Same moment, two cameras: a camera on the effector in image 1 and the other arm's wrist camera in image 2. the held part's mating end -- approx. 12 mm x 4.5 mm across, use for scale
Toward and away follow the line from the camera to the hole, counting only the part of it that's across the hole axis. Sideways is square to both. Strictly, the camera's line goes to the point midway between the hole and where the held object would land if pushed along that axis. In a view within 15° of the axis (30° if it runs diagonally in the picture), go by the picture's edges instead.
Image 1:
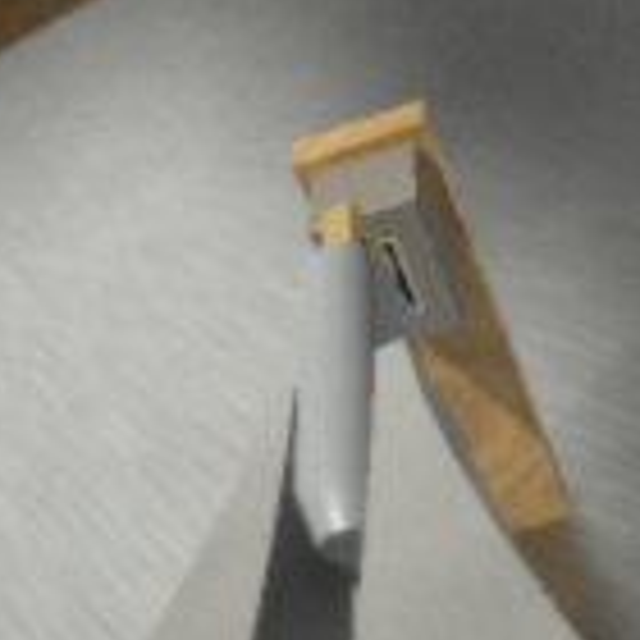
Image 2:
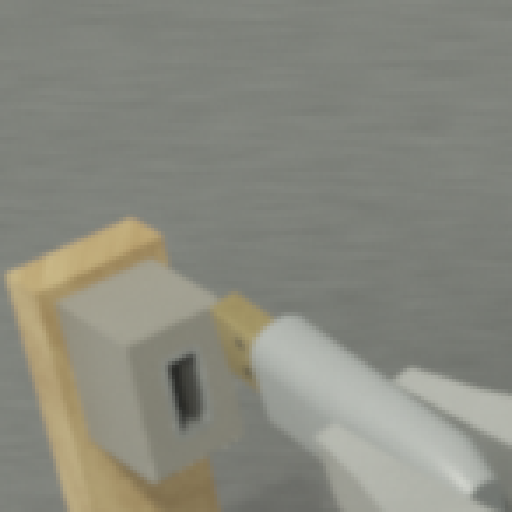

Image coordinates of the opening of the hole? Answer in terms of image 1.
(389, 280)
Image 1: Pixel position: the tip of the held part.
(358, 238)
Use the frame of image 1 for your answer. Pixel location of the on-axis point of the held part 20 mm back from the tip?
(362, 339)
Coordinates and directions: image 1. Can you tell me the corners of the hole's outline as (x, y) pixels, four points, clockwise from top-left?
(358, 251), (390, 241), (418, 308), (387, 317)
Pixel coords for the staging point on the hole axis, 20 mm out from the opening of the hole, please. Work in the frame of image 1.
(390, 361)
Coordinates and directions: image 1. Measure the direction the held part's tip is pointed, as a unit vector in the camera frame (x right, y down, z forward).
[-0.02, -0.52, 0.86]
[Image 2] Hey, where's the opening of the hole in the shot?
(187, 393)
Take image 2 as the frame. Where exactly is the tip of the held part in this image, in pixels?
(231, 330)
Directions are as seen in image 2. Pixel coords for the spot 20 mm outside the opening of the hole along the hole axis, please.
(269, 446)
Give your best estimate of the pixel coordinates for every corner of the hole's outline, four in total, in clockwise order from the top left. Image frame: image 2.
(165, 364), (194, 350), (209, 421), (181, 435)
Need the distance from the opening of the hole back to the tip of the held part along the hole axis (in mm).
13.5
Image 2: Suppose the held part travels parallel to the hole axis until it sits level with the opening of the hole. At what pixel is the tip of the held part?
(176, 297)
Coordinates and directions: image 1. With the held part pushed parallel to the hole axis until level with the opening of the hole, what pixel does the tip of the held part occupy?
(360, 190)
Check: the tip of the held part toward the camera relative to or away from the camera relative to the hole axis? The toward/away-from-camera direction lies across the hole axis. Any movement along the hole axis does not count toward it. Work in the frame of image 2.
Toward
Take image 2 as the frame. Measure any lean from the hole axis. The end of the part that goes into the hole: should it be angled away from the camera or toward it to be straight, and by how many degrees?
Away from the camera, 5°
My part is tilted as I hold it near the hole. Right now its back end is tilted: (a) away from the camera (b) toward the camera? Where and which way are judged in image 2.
a
